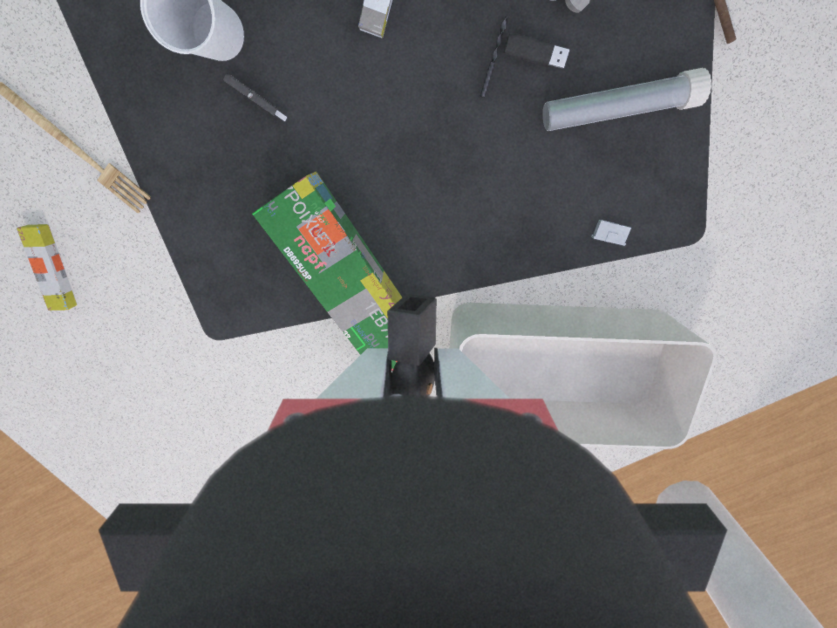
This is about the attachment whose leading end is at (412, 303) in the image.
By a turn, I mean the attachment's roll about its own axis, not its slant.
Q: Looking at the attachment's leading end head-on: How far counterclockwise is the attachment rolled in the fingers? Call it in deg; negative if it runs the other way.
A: -21

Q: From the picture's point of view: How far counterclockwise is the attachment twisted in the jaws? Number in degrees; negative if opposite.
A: -21
